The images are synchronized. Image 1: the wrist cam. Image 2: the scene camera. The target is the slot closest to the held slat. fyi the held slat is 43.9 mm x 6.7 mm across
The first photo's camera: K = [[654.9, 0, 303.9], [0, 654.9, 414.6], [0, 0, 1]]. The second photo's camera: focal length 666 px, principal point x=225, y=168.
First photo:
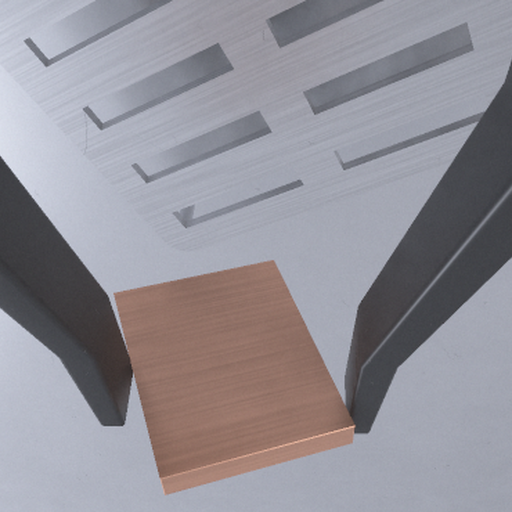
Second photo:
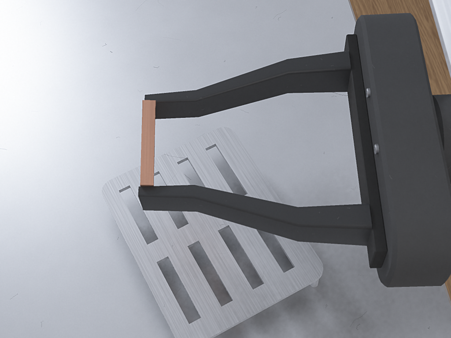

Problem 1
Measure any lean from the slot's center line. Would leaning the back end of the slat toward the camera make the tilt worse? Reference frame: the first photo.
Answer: Yes
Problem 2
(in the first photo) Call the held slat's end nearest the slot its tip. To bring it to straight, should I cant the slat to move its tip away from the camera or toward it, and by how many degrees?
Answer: Tip toward the camera, 13°
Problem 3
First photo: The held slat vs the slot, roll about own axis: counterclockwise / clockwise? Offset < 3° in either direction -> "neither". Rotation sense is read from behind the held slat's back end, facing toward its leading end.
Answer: Clockwise
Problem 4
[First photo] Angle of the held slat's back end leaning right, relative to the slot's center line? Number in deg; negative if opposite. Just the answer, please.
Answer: 17
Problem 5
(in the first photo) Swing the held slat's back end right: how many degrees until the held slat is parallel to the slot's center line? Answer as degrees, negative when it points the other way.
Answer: -17
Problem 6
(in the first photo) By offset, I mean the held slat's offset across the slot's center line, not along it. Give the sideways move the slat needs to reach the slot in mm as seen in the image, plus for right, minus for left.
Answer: -3.8 mm
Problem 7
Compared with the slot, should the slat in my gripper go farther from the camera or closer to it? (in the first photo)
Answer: It should go closer to the camera.
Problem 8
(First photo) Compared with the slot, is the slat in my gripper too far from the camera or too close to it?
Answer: It's too far from the camera.
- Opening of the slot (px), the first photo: x=199, y=149
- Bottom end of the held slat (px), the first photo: x=197, y=285
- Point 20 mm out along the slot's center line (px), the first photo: x=193, y=197
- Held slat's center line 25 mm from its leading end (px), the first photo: x=220, y=348
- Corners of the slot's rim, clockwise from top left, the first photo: x=130, y=165, x=259, y=110, x=272, y=132, x=146, y=183
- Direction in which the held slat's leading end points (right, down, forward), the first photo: [-0.33, -0.75, 0.57]
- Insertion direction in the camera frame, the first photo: [0.01, -0.88, 0.48]
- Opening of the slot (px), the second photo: x=168, y=199
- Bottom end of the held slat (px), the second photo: x=148, y=166
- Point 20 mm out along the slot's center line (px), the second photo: x=163, y=184
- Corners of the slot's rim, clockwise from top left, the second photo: x=148, y=176, x=158, y=171, x=188, y=223, x=177, y=229
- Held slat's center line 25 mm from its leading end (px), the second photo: x=148, y=157
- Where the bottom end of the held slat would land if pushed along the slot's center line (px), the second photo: x=159, y=203
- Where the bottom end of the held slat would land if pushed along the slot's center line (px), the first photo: x=210, y=163
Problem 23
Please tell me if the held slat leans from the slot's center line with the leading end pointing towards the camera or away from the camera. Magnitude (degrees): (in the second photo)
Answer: 21° away
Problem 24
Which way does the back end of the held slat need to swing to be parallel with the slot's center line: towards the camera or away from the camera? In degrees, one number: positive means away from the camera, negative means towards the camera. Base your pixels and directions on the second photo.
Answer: 21
